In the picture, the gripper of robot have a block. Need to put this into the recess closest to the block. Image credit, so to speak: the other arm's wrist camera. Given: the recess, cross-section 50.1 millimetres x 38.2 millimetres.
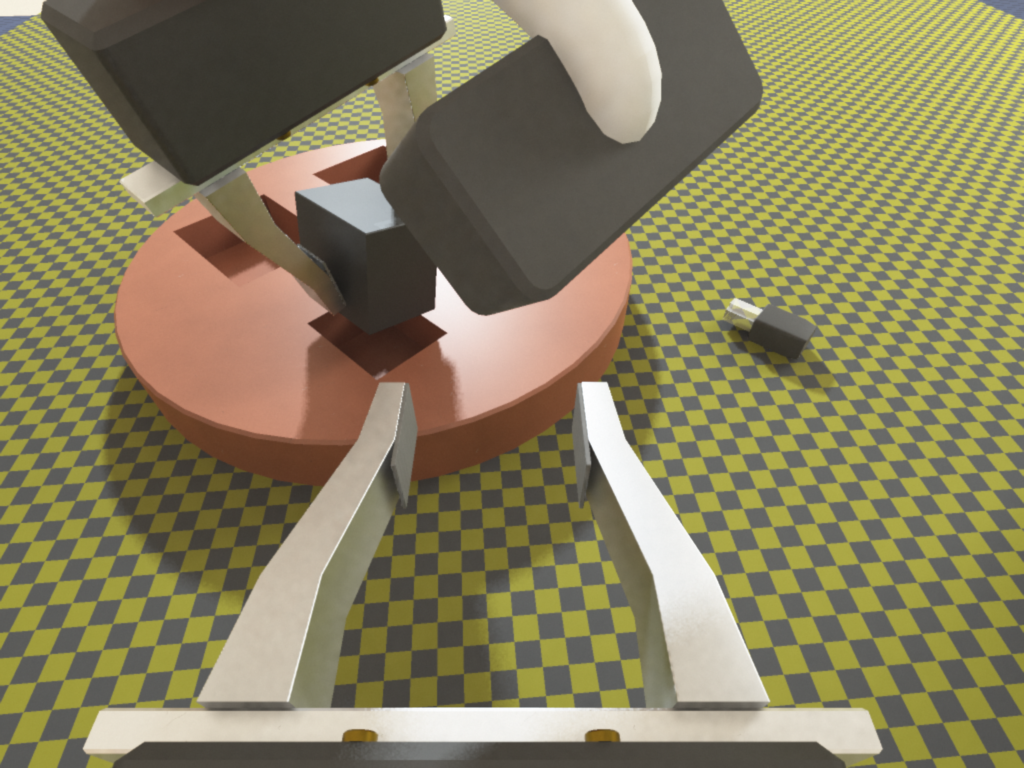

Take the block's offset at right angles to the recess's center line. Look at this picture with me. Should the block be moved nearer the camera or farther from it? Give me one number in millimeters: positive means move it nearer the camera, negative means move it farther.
+8.1 mm
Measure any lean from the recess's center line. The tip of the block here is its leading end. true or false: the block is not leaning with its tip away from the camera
true
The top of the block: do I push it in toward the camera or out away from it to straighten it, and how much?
In toward the camera, 7 degrees
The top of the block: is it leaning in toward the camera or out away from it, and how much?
Out away from the camera, 7 degrees
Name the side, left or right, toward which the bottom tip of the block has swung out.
left
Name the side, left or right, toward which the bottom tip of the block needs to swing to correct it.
right
